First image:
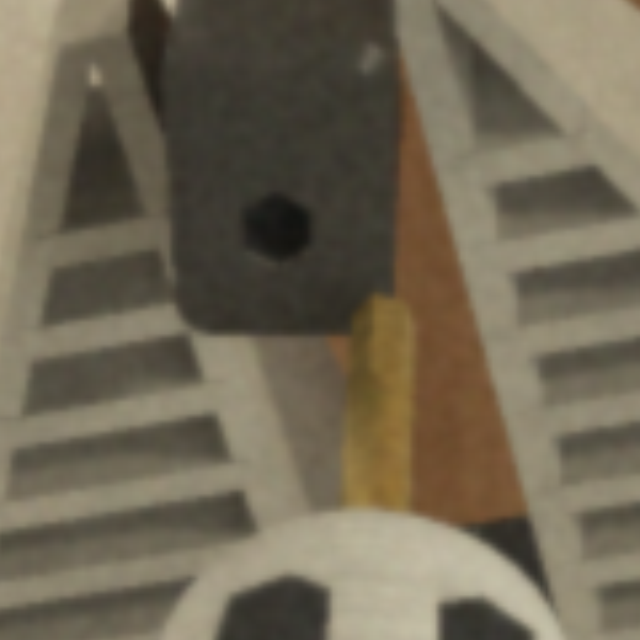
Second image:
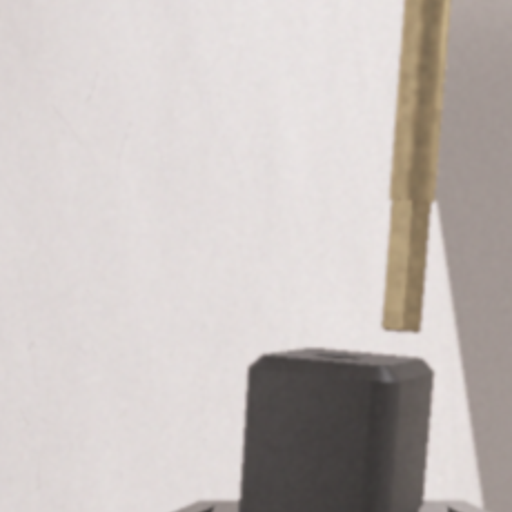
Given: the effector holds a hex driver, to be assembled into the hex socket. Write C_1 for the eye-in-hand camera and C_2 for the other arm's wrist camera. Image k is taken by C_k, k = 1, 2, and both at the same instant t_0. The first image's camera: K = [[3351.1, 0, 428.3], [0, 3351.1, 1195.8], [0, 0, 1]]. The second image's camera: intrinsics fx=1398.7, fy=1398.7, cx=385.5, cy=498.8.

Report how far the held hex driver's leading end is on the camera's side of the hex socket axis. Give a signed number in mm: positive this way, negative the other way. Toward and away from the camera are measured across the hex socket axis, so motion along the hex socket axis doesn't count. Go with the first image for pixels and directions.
-3.6
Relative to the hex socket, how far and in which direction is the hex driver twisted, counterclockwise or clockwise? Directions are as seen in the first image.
It's twisted 15° counterclockwise.
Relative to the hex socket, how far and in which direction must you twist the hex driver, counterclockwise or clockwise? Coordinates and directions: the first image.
Twist it 15° clockwise.
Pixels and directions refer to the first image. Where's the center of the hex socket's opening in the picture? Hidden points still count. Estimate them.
[276, 230]
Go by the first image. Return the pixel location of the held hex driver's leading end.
[383, 321]
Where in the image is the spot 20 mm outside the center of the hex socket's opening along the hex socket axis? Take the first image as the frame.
[257, 393]
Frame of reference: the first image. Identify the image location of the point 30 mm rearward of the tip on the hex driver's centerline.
[369, 588]
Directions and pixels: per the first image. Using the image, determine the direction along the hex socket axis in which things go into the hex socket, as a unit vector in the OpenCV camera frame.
[0.01, -0.64, 0.77]
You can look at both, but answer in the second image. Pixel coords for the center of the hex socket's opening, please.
[337, 356]
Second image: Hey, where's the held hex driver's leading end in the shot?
[400, 331]
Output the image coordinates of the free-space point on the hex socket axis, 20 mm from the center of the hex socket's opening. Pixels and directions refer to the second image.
[356, 106]
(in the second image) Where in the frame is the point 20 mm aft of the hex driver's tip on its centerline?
[421, 67]
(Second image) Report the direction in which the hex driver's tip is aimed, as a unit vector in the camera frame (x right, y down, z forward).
[-0.08, 0.98, 0.16]
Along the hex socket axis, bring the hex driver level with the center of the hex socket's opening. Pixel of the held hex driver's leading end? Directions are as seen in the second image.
[398, 365]
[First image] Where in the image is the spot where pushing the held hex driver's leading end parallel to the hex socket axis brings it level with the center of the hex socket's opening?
[384, 301]
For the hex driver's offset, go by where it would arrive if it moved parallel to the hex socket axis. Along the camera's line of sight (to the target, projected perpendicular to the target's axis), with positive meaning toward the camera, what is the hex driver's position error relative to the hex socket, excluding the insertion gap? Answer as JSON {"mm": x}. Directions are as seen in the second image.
{"mm": 5.6}
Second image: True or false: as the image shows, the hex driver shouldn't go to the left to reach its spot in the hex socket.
False
